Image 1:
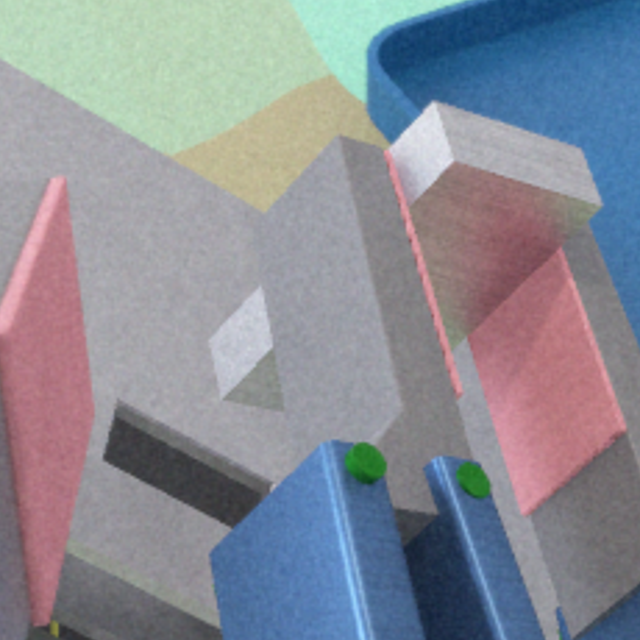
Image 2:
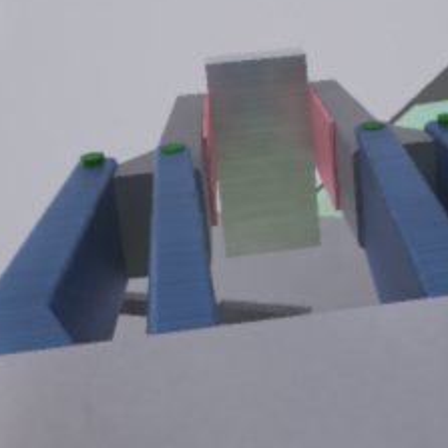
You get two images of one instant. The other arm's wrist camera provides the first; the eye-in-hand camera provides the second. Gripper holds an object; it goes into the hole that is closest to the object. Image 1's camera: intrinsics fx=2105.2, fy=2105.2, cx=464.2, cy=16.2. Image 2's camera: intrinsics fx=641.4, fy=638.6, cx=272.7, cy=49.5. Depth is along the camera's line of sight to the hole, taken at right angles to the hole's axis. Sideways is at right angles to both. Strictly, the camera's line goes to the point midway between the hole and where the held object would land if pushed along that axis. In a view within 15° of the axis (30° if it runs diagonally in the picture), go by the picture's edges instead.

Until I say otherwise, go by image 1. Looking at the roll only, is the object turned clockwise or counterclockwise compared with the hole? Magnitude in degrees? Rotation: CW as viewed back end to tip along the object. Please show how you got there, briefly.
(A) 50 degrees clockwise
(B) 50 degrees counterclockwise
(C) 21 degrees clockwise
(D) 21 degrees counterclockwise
Across its tip, its midline runs from (283, 356) to (297, 415)
Matched to the hole, that would run from (294, 360) to (286, 411)
So it's rolled about 21° counterclockwise
Final answer: D
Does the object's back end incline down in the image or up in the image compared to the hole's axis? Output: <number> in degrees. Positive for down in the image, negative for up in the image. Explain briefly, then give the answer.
Tip at (290, 385)
50 mm back along its center line: (501, 173)
If it were straight, that would be at (503, 178)
The difference has a component of 4.9 px up in the image
At about 7.56 px/mm, that's 4.9 / 7.56 = 0.6 mm
Its back end leans asin(0.6 / 50) = 1° that way, so its tip points down in the image
Final answer: -1
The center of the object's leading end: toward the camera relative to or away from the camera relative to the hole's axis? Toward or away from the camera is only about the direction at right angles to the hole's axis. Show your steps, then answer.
Image 1: tip at (290, 385), hole at (191, 472)
Image 2: tip at (272, 243), hole at (260, 314)
Let g be the gap along the axis, d the offset away from image 1's camera, and s the offset downward in image 1
s ≈ 1.1 mm
In image 1 it looks 18.5 mm out along the axis: 0.73 g + 0.68 d = 18.5
In image 2 it looks 5.4 mm across the axis (right is positive): 0.72 d + 0.7 s = 5.4
Solving: g = 19.4 mm, d = 6.4 mm
Final answer: away
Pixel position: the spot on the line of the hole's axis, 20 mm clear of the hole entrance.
(267, 397)
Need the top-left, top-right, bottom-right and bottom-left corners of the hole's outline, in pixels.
(119, 402), (272, 484), (262, 542), (105, 459)
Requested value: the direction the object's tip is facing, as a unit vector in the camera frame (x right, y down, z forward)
[-0.60, 0.65, 0.47]
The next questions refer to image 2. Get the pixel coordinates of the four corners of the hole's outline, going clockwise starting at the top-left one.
(221, 299), (311, 306), (302, 331), (207, 322)
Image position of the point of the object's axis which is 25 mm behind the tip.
(264, 159)
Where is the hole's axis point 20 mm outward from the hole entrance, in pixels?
(253, 249)
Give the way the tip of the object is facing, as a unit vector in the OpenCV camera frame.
[0.09, 0.98, 0.19]
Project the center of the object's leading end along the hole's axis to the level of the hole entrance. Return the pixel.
(277, 304)
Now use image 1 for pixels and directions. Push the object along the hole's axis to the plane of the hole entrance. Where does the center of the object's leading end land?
(217, 456)
